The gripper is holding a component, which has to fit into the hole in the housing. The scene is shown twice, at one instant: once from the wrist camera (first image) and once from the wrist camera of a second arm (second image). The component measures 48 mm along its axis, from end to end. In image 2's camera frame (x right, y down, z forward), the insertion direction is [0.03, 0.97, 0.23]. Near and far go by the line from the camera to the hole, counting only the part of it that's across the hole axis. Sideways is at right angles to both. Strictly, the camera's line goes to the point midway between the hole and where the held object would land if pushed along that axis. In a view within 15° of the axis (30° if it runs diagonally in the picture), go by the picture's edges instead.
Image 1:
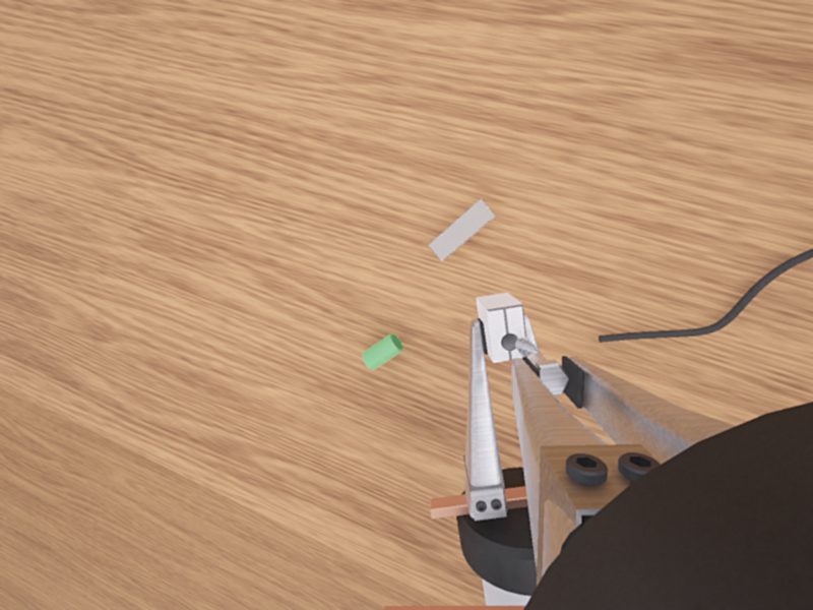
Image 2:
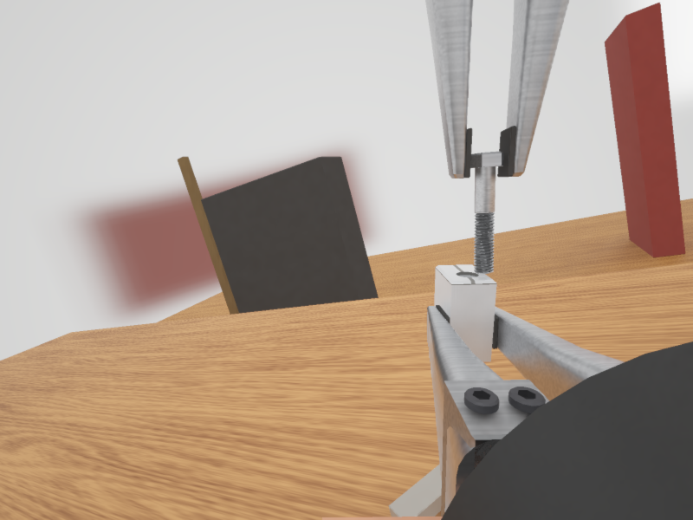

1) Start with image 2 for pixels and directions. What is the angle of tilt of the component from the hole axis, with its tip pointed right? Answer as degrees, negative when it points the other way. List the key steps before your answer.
Tip at (483, 271)
30 mm back along its center line: (484, 199)
If it were straight, that would be at (488, 199)
The difference has a component of 3.5 px left
At about 2.69 px/mm, that's 3.5 / 2.69 = 1.3 mm
Its rear end leans asin(1.3 / 30) = 2° that way, so its tip points right
=> 2
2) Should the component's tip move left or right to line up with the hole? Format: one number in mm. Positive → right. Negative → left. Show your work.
Tip at (483, 271), hole at (467, 274)
Gap along the axis ≈ 1.6 mm
Pushed straight in, it lands at (483, 275)
Its miss has a component of 16.0 px right
Scale that way ≈ 2.52 px/mm
Offset = 16.0 / 2.52 = 6.3 mm
=> -6.3
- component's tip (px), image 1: (523, 344)
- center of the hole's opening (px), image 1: (510, 342)
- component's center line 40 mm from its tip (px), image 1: (545, 373)
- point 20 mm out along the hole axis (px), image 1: (520, 354)
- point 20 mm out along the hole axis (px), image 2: (469, 227)
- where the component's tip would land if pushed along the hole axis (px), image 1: (522, 343)
